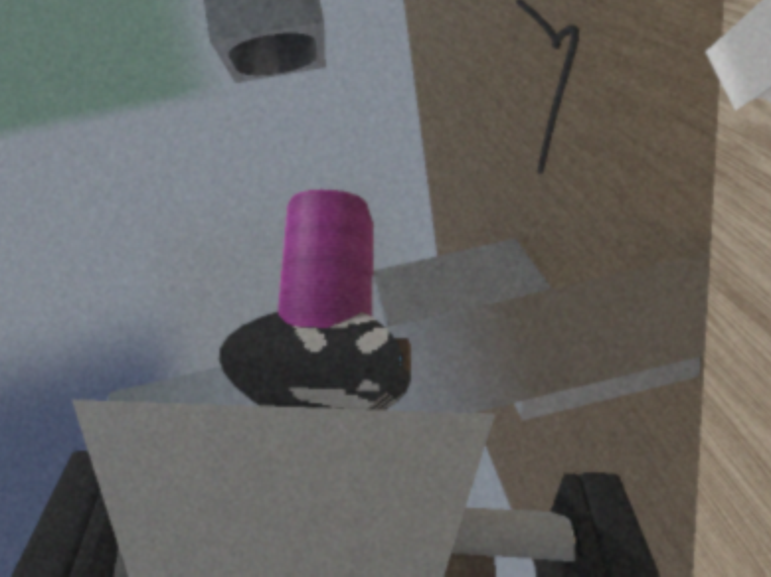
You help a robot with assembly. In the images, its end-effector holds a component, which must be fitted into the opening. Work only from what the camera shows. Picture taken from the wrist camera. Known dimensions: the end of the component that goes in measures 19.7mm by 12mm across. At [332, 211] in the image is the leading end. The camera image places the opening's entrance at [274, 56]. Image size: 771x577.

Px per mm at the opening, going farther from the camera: 1.9
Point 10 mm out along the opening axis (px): [285, 117]
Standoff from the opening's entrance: 25.5 mm
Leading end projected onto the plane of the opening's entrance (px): [304, 54]
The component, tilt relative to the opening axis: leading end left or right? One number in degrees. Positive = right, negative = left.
13.2
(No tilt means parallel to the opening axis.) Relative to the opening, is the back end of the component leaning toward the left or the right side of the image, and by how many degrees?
Toward the left side, 13.2 degrees
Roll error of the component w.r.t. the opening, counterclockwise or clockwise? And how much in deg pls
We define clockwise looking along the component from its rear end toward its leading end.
8.5 degrees counterclockwise
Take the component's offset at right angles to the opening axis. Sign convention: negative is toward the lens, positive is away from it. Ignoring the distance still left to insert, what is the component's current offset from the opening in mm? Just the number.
1.8
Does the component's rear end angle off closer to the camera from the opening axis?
Yes
